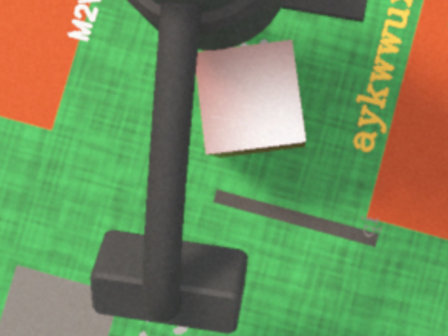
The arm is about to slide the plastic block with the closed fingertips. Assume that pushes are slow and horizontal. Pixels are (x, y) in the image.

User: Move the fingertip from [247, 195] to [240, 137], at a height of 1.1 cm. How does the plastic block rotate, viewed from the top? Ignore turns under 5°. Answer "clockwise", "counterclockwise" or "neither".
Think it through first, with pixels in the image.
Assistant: In the image, it goes mostly up.
The center of mass is at [253, 102]. Projected to the push's height, it's at [256, 106].
The push's line passes left of the center of mass.
Pushing up, left of the center of mass, turns it clockwise.
Answer: clockwise
